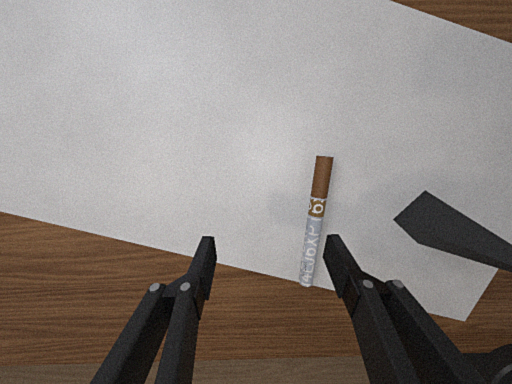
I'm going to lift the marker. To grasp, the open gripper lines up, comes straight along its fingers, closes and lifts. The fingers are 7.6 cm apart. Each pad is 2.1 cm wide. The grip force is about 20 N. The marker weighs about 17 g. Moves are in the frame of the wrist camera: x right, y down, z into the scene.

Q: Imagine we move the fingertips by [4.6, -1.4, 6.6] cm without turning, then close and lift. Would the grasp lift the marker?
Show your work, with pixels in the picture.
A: Open fingertips: [273, 215] and [347, 214]
Their height above the table: 1.0 cm
Way in: clear.
The fingers overlap it by 0.9 cm from their tips.
Width at the pads: 1.6 cm
Once gripped, the pads press on it head-on.
Weight: about 17 g
Center of mass: [314, 223]
The pads can hold that.
Answer: Yes.

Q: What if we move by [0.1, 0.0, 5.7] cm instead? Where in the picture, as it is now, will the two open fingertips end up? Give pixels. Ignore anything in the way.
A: [228, 231] and [306, 230]

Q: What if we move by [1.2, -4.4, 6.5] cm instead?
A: [239, 187] and [314, 186]

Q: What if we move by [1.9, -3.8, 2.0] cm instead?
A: [244, 192] and [339, 191]

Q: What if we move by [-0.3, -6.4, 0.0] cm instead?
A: [211, 155] and [320, 154]
